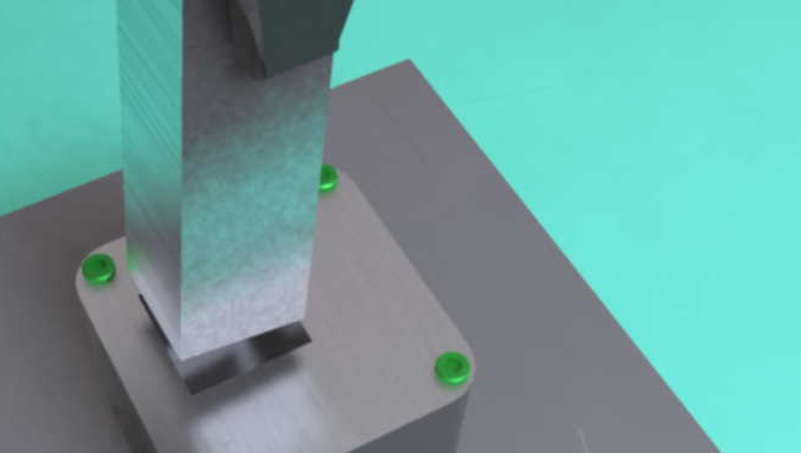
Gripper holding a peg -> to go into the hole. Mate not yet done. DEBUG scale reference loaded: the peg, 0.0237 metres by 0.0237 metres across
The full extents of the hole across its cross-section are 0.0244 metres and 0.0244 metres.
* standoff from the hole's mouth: 9.1 mm
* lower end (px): (214, 293)
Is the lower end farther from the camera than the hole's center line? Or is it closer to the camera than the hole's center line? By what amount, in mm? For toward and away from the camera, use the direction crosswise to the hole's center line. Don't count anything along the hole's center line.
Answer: 0.4 mm closer
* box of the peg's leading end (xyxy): [127, 232, 304, 360]
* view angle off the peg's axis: 43 deg
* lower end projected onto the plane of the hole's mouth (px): (218, 320)
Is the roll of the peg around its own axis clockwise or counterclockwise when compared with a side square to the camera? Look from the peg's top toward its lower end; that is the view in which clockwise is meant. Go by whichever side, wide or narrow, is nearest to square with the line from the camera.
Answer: counterclockwise
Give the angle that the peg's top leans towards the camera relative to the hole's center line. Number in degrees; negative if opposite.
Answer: -9
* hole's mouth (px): (224, 318)
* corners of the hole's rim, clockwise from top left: (137, 295), (253, 246), (313, 341), (191, 395)
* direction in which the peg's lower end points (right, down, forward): [-0.08, 0.69, 0.72]
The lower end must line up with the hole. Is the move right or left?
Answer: right
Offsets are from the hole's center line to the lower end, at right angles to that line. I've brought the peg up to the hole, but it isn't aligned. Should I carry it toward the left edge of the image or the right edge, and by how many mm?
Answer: The right edge, 1.2 mm
